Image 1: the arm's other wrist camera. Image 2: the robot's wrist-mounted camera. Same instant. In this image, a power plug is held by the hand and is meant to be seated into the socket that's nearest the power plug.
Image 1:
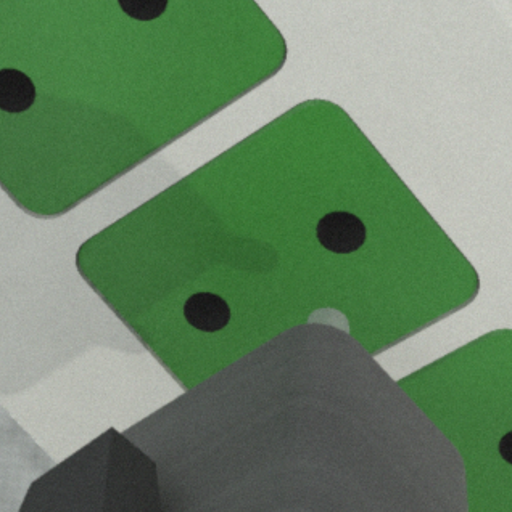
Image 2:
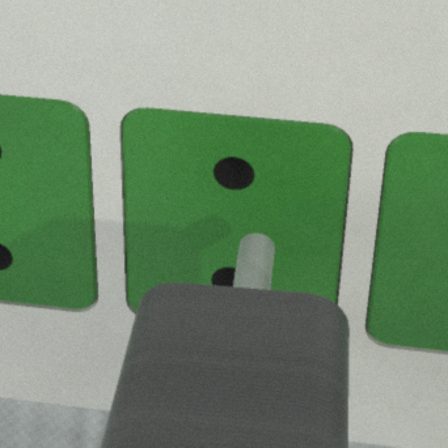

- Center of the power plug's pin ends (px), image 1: (259, 364)
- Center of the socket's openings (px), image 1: (272, 273)
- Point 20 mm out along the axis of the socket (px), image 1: (253, 396)
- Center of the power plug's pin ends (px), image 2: (257, 300)
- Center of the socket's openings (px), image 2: (232, 229)
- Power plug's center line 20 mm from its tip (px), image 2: (241, 432)
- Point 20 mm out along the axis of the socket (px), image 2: (212, 344)
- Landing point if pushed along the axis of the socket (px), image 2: (262, 256)
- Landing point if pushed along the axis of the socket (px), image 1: (266, 318)
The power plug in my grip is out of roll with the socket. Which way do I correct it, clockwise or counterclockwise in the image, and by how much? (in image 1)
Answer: Clockwise, by 2°.
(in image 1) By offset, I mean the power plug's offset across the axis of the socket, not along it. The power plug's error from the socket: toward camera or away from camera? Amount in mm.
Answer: Away from camera, 6.1 mm.
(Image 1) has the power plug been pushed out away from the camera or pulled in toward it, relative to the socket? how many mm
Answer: pushed out away from the camera, 6.1 mm
